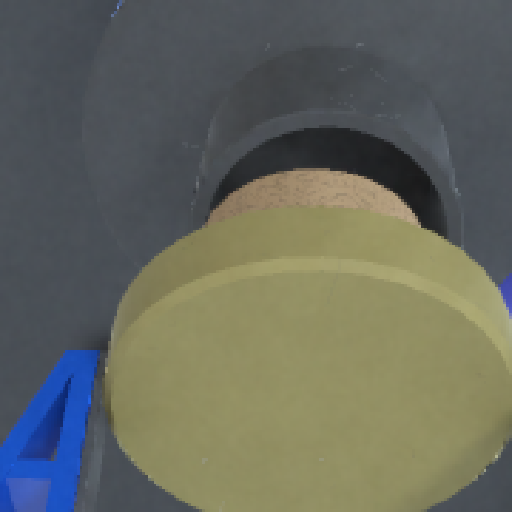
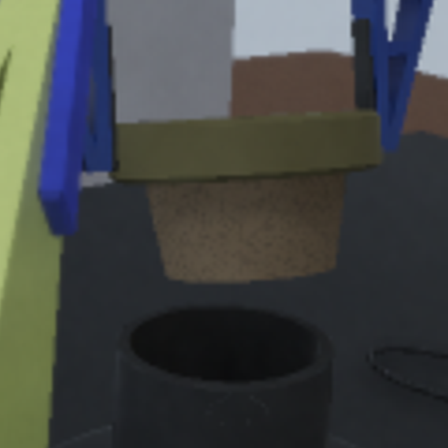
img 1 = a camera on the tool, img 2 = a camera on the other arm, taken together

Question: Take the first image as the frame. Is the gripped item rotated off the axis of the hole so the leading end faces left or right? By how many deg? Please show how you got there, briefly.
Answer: Leading end at (312, 258)
20 mm back along its center line: (312, 374)
If it were straight, that would be at (311, 342)
The difference has a component of 2.1 px right
At about 8.7 px/mm, that's 2.1 / 8.7 = 0.2 mm
Its back end leans asin(0.2 / 20) = 1° that way, so its leading end points left
Answer: left, 1°
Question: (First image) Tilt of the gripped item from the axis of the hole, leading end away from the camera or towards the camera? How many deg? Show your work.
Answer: If it were straight, the gripped item would be seen about 29° from end-on
It's seen about 42° from end-on
Its back end leans 42 - 29 = 13° away from the camera, so its leading end points towards the camera
Answer: towards, 13°
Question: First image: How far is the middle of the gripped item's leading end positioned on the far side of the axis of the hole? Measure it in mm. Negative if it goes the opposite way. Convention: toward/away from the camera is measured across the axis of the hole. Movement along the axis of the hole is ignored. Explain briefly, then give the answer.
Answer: The first image: leading end at (312, 258), hole at (326, 239)
The second image: leading end at (251, 270), hole at (225, 342)
Let g be the gap along the axis, d the offset away from the first image's camera, and s the offset to the right in the first image
s ≈ -1.8 mm
In the first image it looks 2.5 mm out along the axis: 0.46 g + 0.89 d + 0.01 s = 2.5
In the second image it looks 12.5 mm out along the axis: 0.92 g + 0.35 d - 0.15 s = 12.5
Solving: g = 15.2 mm, d = -5.0 mm
Answer: -5.0
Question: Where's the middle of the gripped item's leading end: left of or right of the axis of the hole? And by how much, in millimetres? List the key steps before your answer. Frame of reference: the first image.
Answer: Leading end at (312, 258), hole at (326, 239)
Gap along the axis ≈ 15.1 mm
Pushed straight in, it lands at (314, 206)
Its miss has a component of 13.0 px left
Scale that way ≈ 7.15 px/mm
Offset = 13.0 / 7.15 = 1.8 mm
Answer: left, 1.8 mm
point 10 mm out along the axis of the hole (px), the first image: (326, 273)
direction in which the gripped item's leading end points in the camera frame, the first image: [0.00, -0.62, 0.78]
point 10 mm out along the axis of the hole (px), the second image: (228, 289)
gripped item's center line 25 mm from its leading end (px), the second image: (243, 126)
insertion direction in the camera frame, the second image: [-0.06, 0.98, 0.21]
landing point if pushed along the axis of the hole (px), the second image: (246, 351)
